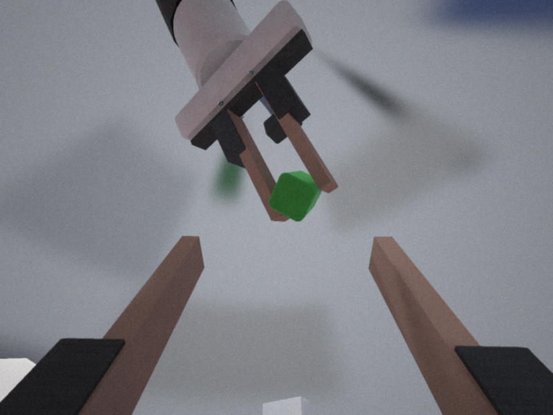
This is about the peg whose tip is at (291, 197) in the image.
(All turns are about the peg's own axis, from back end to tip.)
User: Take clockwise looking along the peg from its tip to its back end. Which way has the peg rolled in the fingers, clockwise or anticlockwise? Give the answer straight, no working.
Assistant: anticlockwise
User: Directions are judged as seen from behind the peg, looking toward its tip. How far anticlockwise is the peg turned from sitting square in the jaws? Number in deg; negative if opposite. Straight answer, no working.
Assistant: -29.2
